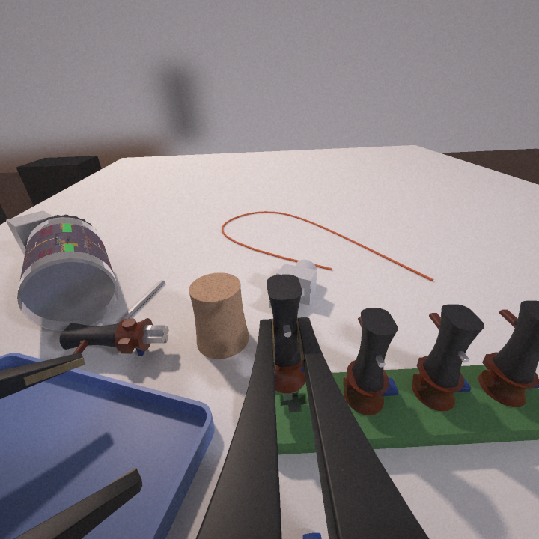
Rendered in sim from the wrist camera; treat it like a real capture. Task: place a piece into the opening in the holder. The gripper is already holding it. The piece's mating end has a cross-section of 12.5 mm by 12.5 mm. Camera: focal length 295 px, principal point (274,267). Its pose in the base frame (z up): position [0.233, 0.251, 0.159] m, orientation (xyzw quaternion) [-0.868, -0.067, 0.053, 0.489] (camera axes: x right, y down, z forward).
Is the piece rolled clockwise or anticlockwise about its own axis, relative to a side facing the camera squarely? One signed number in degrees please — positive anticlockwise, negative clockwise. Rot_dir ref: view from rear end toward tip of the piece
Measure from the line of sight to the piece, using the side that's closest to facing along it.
+6
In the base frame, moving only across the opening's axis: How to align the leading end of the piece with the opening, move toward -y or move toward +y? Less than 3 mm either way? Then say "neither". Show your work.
Move to the right ≈ 3.7 mm, along [0.99, 0.12, 0.00]
Move away from the viewer ≈ 0.4 mm, along [-0.12, 0.99, 0.00]
y: 3.7 × 0.12 + 0.4 × 0.99 = 0.8 mm
=> neither
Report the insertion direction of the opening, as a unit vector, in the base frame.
[0.00, 0.00, -1.00]
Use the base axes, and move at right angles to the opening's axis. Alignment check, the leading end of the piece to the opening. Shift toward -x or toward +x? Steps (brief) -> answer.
Move to the right ≈ 3.7 mm, along [0.99, 0.12, 0.00]
Move away from the viewer ≈ 0.4 mm, along [-0.12, 0.99, 0.00]
x: 3.7 × 0.99 + 0.4 × -0.12 = 3.6 mm
=> +x
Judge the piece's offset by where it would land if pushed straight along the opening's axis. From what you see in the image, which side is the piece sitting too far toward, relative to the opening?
The left
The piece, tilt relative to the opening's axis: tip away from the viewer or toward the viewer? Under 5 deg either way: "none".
none
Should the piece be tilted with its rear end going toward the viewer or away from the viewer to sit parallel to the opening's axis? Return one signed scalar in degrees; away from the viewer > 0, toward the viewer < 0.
0
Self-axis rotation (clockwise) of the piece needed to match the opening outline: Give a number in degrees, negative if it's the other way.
+3
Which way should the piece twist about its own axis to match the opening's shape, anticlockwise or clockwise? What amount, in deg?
3 deg clockwise
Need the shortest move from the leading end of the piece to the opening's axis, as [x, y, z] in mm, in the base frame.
[3.7, 0.8, 0.0]
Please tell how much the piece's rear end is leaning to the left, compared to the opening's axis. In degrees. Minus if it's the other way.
+1
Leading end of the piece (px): (286,390)
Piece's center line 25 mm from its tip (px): (285,357)
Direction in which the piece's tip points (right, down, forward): [0.04, 0.85, 0.52]
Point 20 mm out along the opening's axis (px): (293,374)
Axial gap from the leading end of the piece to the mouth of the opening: 8.0 mm
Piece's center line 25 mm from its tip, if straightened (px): (286,357)
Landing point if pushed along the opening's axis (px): (286,399)
